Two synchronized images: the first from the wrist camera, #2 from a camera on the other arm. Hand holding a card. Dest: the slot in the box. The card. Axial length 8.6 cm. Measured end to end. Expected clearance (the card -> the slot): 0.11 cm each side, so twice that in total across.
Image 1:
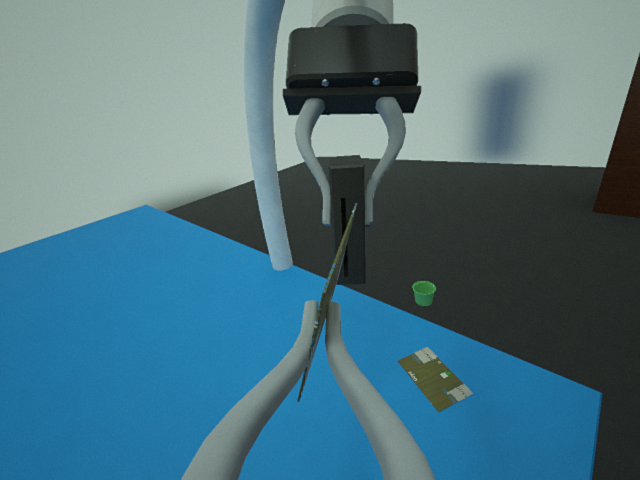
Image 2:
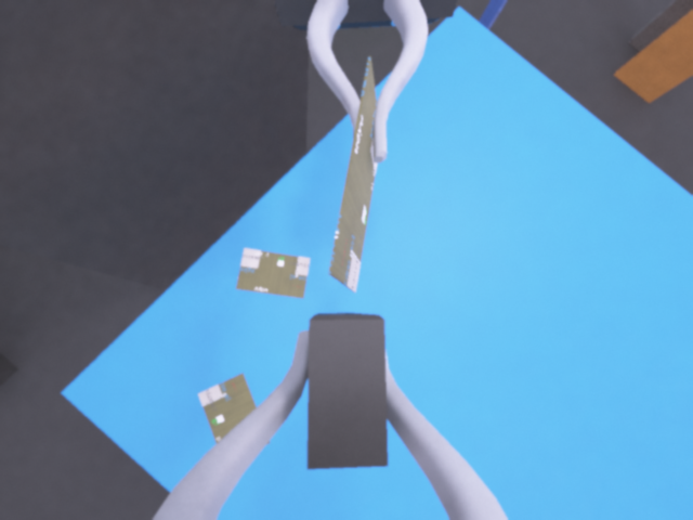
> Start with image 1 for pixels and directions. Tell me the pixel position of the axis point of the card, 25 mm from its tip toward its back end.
(339, 265)
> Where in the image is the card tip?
(346, 244)
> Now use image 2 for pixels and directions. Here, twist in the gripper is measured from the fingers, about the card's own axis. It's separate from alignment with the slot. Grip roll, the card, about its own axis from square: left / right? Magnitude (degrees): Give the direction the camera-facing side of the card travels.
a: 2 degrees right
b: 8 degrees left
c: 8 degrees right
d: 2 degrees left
b
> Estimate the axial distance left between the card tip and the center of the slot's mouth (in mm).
11.6
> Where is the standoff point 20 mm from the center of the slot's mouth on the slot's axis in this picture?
(345, 266)
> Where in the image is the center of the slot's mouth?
(345, 313)
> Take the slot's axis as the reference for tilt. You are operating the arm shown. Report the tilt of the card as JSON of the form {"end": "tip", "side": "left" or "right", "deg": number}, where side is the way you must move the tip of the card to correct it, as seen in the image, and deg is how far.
{"end": "tip", "side": "right", "deg": 10}
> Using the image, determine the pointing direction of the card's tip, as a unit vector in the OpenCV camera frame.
[-0.17, 0.97, -0.18]
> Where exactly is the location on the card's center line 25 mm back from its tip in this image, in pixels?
(354, 228)
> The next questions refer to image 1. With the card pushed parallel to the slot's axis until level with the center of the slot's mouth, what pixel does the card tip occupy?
(345, 236)
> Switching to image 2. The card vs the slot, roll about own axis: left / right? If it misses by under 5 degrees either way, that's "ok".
Left
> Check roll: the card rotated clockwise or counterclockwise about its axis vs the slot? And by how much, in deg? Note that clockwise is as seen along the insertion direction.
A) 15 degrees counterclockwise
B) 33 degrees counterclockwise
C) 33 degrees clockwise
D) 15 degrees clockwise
D
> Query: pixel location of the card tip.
(344, 285)
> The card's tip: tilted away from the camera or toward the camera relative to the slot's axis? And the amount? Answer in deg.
1 degree toward
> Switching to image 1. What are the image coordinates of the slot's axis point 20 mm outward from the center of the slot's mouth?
(345, 254)
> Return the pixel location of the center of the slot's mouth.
(344, 240)
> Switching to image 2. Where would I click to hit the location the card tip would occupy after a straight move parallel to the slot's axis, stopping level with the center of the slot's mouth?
(344, 313)
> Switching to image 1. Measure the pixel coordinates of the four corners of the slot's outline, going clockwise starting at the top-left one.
(340, 197), (345, 197), (348, 277), (344, 277)
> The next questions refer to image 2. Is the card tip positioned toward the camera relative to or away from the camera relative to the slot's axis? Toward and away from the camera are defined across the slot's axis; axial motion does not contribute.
Toward
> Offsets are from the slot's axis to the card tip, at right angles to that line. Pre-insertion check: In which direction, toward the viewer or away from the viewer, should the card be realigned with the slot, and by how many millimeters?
Away from the viewer, 2.5 mm
